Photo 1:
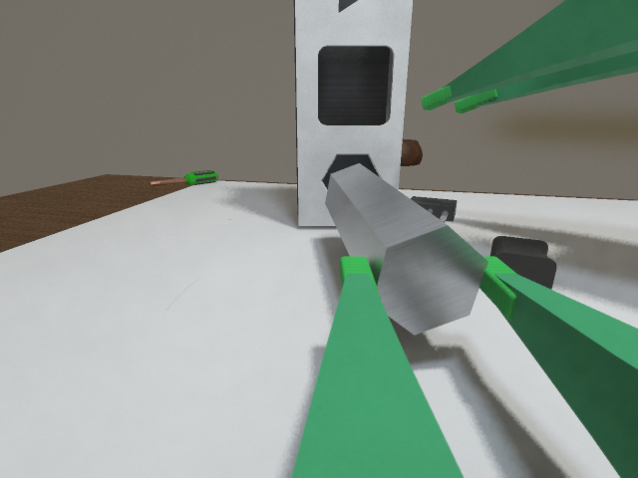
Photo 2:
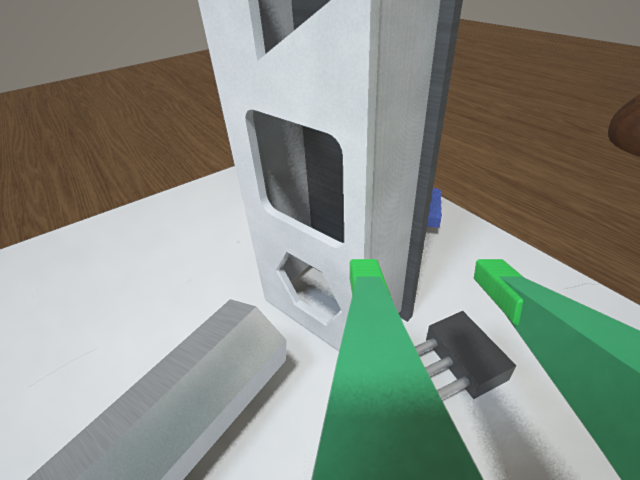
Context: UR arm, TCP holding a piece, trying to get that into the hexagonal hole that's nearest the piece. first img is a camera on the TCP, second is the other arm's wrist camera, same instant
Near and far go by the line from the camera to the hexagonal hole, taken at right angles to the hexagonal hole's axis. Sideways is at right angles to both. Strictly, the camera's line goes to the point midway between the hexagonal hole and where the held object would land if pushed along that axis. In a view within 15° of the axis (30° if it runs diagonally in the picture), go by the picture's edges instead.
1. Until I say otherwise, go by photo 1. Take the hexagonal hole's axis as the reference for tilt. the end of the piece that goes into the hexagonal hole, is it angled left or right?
left
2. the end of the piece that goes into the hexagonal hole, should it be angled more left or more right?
right
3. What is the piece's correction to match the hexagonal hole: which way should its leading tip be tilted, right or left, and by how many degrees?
Right, 5.3 degrees
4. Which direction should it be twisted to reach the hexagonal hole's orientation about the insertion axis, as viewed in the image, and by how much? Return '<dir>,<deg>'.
clockwise,20.0
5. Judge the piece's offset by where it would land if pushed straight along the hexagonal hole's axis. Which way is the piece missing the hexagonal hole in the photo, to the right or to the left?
It's missing it to the left.
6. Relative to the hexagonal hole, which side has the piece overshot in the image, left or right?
Left
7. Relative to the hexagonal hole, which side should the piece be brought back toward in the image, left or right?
Right
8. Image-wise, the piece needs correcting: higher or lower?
Higher
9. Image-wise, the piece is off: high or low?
Low
